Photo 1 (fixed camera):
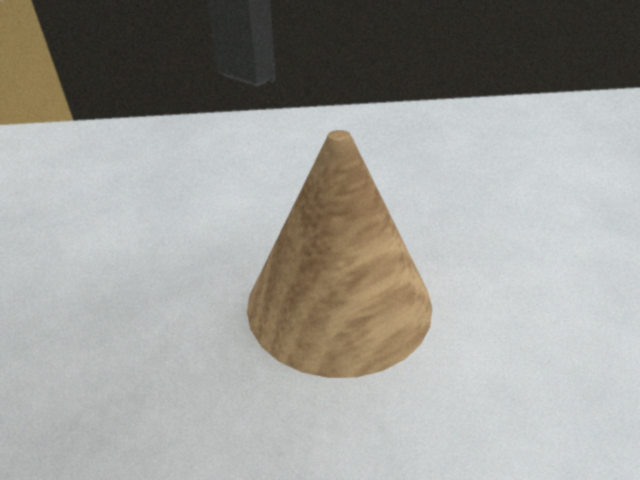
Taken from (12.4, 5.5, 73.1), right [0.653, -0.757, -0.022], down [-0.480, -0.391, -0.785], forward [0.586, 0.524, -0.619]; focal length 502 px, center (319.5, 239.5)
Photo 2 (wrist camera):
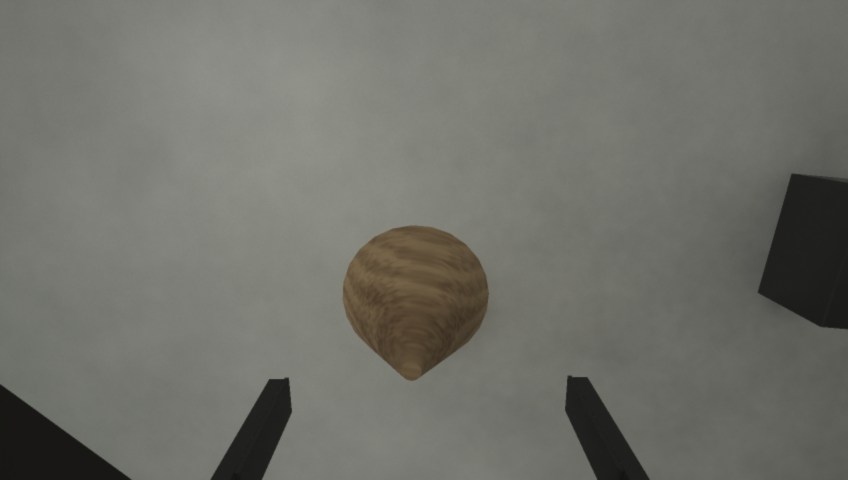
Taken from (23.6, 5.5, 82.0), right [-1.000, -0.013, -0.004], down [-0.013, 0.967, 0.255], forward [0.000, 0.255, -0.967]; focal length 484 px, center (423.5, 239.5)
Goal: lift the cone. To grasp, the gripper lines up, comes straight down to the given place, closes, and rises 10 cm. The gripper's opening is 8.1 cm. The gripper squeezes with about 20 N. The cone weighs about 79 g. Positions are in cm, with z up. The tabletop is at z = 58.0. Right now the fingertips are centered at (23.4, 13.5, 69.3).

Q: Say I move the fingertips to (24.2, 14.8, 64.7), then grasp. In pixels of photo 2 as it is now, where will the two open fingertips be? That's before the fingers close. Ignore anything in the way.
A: (304, 355) and (509, 354)

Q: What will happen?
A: It's held firmly, and lifts cleanly.
